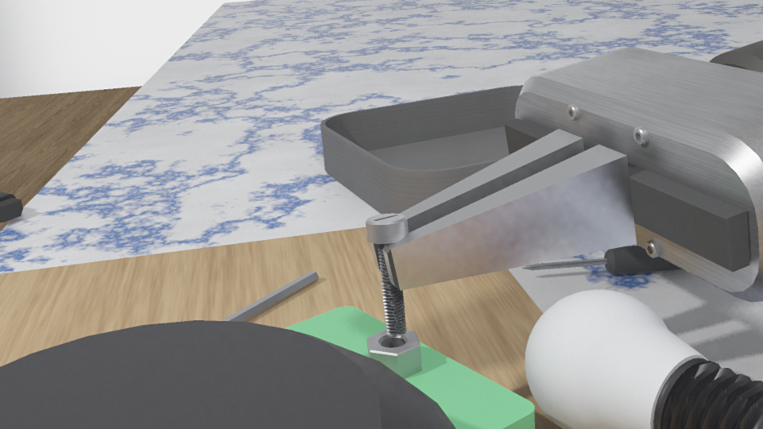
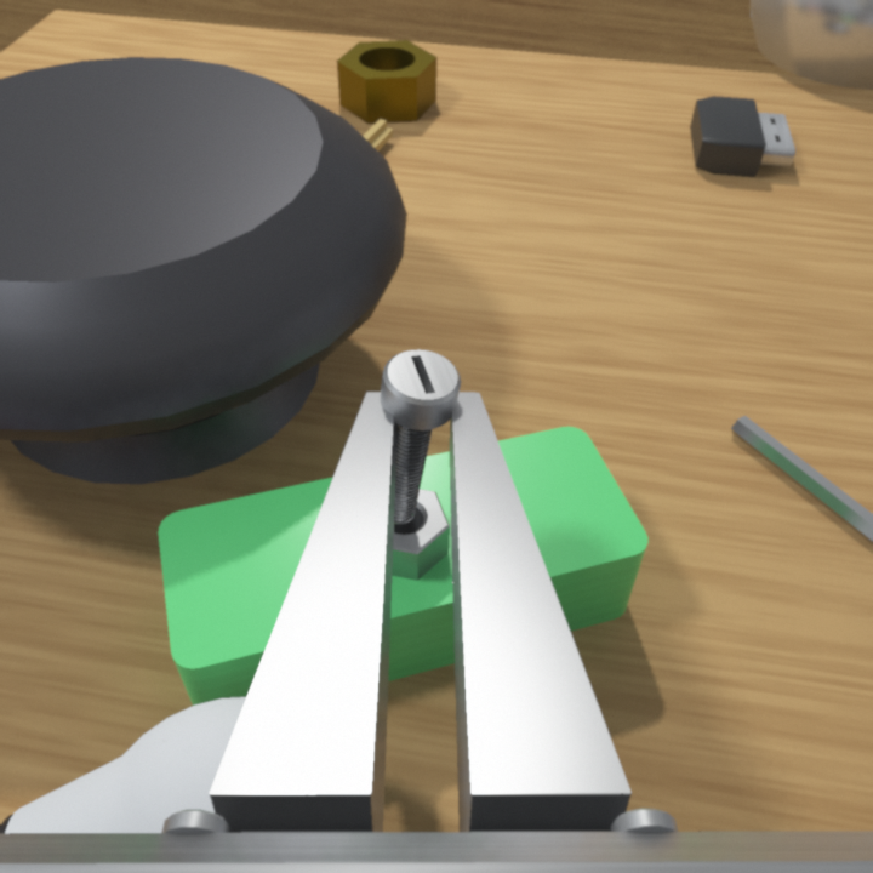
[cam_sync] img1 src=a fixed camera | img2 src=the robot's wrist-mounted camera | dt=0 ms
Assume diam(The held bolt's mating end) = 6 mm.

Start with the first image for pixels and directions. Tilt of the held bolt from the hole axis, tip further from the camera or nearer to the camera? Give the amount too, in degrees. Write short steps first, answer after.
Tip at x=396, y=333
30 mm back along its center line: x=387, y=229
If it were straight, that would be at x=388, y=233
The difference has a component of 5.0 px further from the camera
At about 1.31 px/mm, that's 5.0 / 1.31 = 3.8 mm
Its top leans asin(3.8 / 30) = 7° that way, so its tip points nearer to the camera
Final answer: Nearer, 7°

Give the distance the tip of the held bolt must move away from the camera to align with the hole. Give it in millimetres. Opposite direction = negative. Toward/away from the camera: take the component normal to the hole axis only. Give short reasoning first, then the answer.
The first image: tip at x=396, y=333, hole at x=393, y=340
The second image: tip at x=398, y=510, hole at x=404, y=516
Let g be the gap along the axis, d the offset away from the first image's camera, and s the offset to the right in the first image
s ≈ 1.1 mm
In the first image it looks 2.0 mm out along the axis: 0.88 g + 0.47 d = 2.0
In the second image it looks -1.0 mm across the axis (right is positive): 0.94 d - 0.35 s = -1.0
Solving: g = 2.6 mm, d = -0.7 mm
Final answer: +0.7

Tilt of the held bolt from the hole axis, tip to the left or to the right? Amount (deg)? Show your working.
Tip at x=396, y=333
30 mm back along its center line: x=387, y=229
If it were straight, that would be at x=388, y=233
The difference has a component of 1.3 px to the left
At about 3.71 px/mm, that's 1.3 / 3.71 = 0.4 mm
Its top leans asin(0.4 / 30) = 1° that way, so its tip points to the right
Final answer: Right, 1°
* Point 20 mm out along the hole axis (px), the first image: x=387, y=275
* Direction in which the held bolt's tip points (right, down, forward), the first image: [0.09, 0.97, 0.21]
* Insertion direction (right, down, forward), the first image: [0.07, 0.94, 0.33]
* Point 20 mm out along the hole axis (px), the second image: x=402, y=438
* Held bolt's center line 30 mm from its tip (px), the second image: x=420, y=389
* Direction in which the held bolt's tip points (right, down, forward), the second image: [-0.14, 0.66, 0.74]
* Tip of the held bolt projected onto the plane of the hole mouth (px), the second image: x=398, y=520
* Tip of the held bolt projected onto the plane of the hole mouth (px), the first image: x=397, y=341

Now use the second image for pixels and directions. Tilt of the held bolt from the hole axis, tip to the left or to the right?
Left
